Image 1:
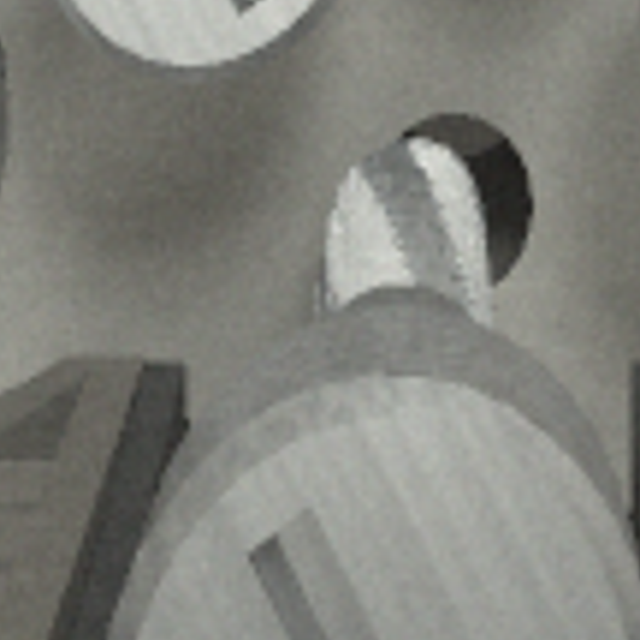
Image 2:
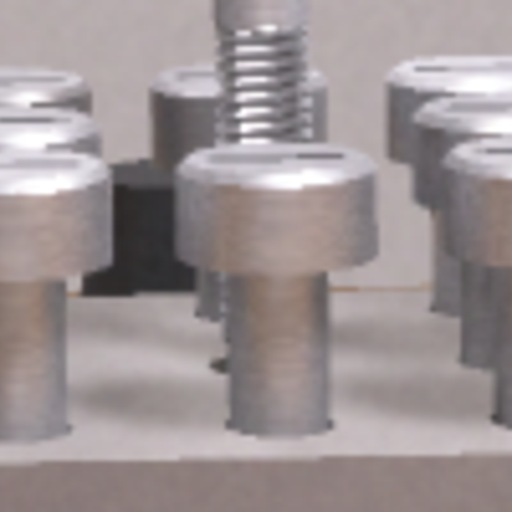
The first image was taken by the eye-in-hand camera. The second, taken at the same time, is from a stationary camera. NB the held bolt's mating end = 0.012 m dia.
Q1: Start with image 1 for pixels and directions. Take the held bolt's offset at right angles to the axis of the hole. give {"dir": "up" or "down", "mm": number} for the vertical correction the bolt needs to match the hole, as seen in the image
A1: {"dir": "up", "mm": 1}
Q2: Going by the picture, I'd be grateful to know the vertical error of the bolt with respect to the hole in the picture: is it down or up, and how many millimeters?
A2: Down, 1 mm
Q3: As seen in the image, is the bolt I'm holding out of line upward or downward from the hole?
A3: downward
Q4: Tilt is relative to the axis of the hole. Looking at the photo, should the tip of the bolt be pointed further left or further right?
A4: It should be pointed further right.
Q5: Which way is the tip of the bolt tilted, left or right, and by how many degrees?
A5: Left, 2 degrees
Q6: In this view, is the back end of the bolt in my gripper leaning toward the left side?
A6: No
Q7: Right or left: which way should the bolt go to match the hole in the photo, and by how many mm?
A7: Right, 3 mm
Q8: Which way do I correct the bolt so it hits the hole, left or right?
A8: right
